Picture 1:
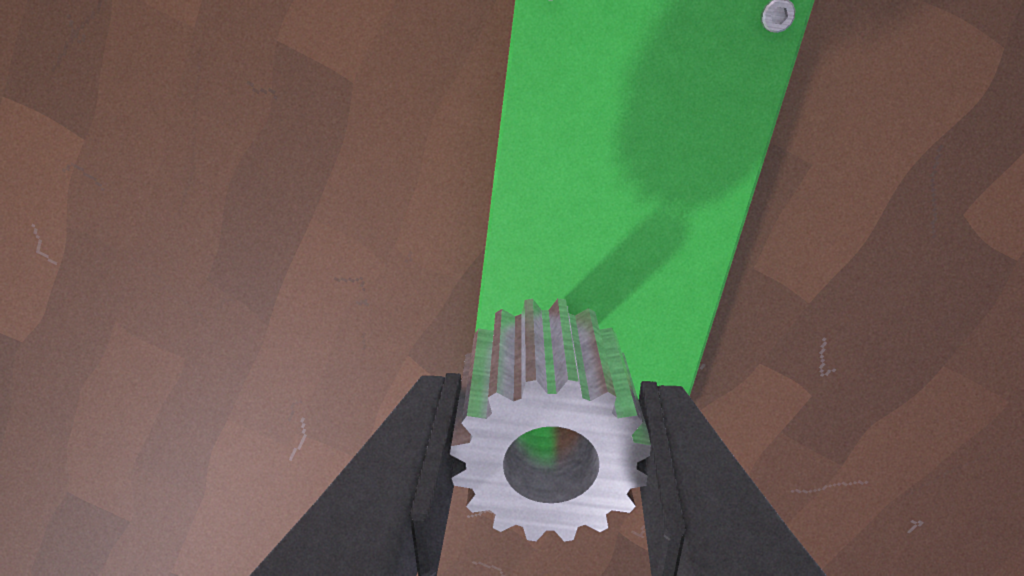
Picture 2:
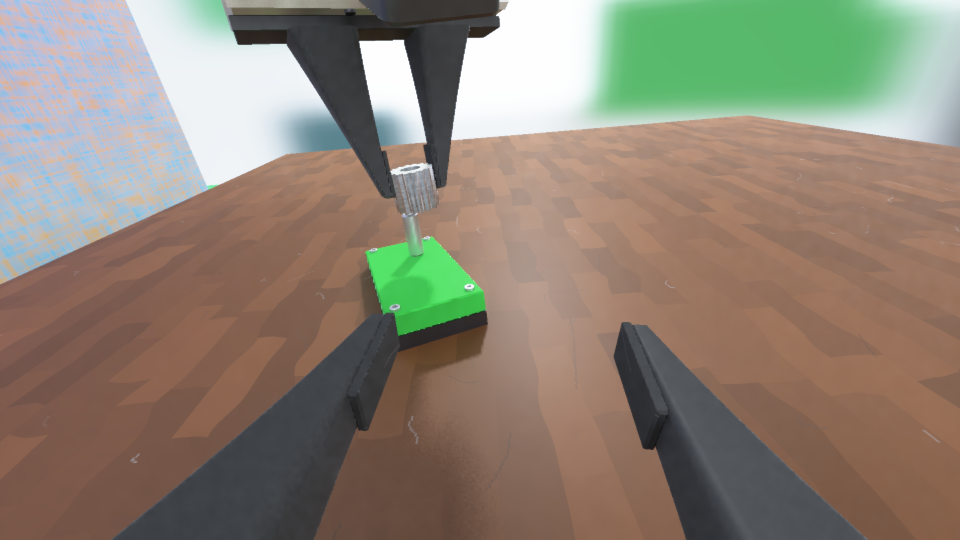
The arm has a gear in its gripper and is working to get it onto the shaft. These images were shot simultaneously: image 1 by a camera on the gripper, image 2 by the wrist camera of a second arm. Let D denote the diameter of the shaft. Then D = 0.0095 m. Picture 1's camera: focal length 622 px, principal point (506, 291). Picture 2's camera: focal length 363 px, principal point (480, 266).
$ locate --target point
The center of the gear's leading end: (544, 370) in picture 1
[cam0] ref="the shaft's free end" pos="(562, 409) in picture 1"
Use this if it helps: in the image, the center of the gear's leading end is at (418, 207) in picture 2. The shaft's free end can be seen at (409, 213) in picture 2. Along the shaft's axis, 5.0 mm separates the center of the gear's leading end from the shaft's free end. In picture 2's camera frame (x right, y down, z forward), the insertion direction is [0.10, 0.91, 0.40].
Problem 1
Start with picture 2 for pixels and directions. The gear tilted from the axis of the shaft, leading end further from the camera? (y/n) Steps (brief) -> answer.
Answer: If it were straight, the gear would be seen about 77° from end-on
It's seen about 74° from end-on
Its back end leans 77 - 74 = 3° nearer to the camera, so its leading end points further from the camera
So: yes
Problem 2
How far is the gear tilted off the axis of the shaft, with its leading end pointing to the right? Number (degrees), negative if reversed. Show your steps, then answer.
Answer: Leading end at (418, 207)
20 mm back along its center line: (411, 173)
If it were straight, that would be at (412, 172)
The difference has a component of 1.7 px to the left
At about 1.8 px/mm, that's 1.7 / 1.8 = 0.9 mm
Its back end leans asin(0.9 / 20) = 3° that way, so its leading end points to the right
So: +3
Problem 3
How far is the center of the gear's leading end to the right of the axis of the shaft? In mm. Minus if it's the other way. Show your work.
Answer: Leading end at (418, 207), shaft at (409, 213)
Gap along the axis ≈ 5.0 mm
Pushed straight on, it lands at (420, 215)
Its miss has a component of 10.4 px to the right
Scale that way ≈ 1.68 px/mm
Offset = 10.4 / 1.68 = 6.2 mm
So: +6.2
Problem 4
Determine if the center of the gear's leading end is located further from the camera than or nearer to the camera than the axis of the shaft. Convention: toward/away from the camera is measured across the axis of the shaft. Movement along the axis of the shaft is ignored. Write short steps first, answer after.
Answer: Picture 2: leading end at (418, 207), shaft at (409, 213)
Picture 1: leading end at (544, 370), shaft at (562, 409)
Let g be the gap along the axis, d the offset away from picture 2's camera, and s the offset to the right in picture 2
s ≈ 6.2 mm
In picture 2 it looks 2.5 mm out along the axis: 0.97 g + 0.24 d = 2.5
In picture 1 it looks -5.9 mm out along the axis: 0.6 g + 0.76 d - 0.26 s = -5.9
Solving: g = 4.9 mm, d = -9.5 mm
So: nearer
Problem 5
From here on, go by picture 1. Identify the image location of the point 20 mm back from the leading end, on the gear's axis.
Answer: (550, 453)
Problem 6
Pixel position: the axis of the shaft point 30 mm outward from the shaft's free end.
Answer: (562, 552)
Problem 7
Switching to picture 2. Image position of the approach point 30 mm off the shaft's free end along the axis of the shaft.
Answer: (399, 162)
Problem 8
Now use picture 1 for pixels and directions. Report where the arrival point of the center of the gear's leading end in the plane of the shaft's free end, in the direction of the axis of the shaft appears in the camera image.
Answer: (545, 353)
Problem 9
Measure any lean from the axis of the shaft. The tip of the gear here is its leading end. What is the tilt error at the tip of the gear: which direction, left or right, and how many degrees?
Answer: Left, 3°
